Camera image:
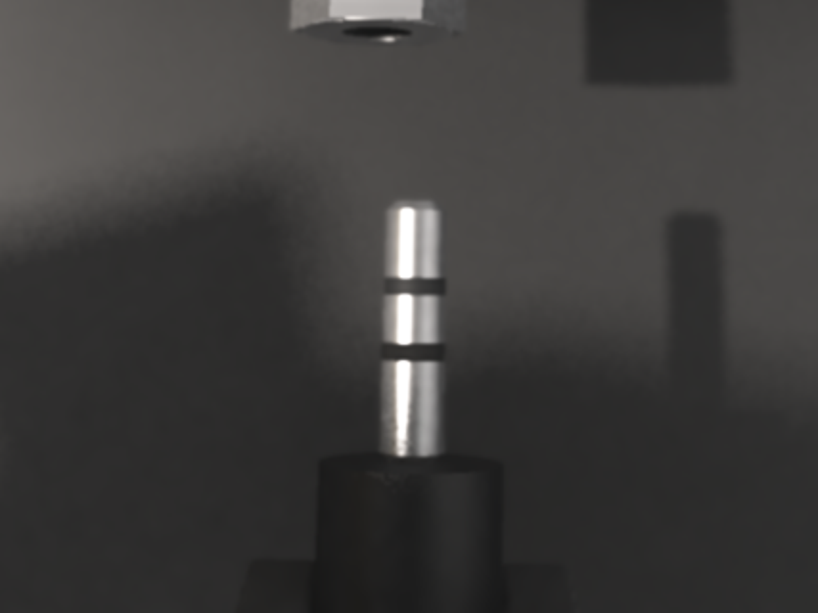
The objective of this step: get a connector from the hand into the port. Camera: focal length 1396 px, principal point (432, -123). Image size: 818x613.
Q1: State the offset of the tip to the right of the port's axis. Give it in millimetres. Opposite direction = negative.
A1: 3
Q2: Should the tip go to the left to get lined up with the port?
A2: Yes
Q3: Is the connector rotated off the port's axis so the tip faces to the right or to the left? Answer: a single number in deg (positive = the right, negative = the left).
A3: 0
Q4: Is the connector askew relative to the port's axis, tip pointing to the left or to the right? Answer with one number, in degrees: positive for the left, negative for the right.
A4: 0
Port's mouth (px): (377, 32)
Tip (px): (416, 201)
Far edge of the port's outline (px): (377, 38)
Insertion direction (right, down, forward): [0.02, -0.96, 0.28]
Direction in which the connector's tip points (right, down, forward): [0.02, -0.96, 0.28]
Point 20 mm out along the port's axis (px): (367, 387)
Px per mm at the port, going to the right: 16.7
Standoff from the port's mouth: 10 mm
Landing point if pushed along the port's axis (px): (420, 33)
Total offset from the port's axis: 3 mm
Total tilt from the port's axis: 0 degrees
